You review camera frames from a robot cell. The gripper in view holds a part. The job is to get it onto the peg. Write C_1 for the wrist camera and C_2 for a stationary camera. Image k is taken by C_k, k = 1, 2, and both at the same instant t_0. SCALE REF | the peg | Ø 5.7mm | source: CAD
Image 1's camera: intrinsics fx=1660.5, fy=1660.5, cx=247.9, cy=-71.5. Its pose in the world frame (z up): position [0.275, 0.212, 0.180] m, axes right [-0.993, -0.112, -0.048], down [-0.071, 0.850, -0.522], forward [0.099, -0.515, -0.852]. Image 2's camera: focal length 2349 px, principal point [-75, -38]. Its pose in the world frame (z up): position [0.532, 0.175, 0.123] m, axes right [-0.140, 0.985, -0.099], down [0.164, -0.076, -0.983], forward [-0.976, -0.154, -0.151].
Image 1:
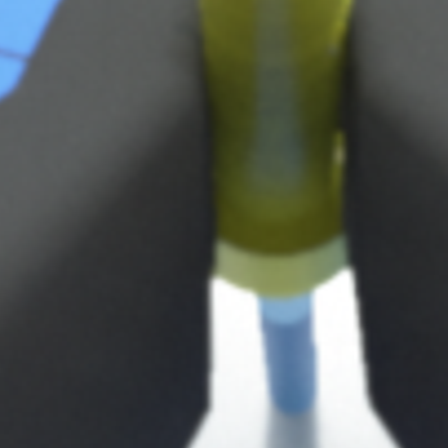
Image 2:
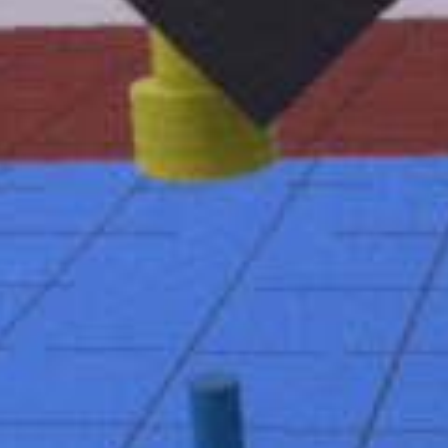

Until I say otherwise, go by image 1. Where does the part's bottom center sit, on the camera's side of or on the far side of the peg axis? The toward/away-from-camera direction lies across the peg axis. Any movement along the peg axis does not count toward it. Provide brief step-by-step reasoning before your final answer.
Image 1: bottom at [277, 205], peg at [284, 292]
Image 2: bottom at [207, 165], peg at [213, 380]
Let g be the gap along the axis, d the offset away from image 1's camera, and s the offset to the right in image 1
s ≈ 0.0 mm
In image 1 it looks 6.6 mm out along the axis: 0.33 g + 0.94 d = 6.6
In image 2 it looks 22.7 mm out along the axis: 0.94 g - 0.04 d + 0.33 s = 22.7
Solving: g = 24.1 mm, d = -1.4 mm
Final answer: camera's side

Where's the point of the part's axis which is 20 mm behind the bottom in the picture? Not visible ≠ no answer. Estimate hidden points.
[275, 92]

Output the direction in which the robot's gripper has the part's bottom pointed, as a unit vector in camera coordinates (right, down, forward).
[0.02, 0.52, 0.85]

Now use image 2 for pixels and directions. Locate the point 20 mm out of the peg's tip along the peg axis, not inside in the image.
[198, 203]

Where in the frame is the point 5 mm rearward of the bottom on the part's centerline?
[204, 120]

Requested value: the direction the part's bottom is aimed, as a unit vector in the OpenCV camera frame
[0.10, 0.99, 0.12]

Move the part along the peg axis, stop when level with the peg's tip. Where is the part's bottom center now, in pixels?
[225, 379]

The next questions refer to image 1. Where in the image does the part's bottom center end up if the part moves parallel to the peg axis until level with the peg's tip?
[285, 307]
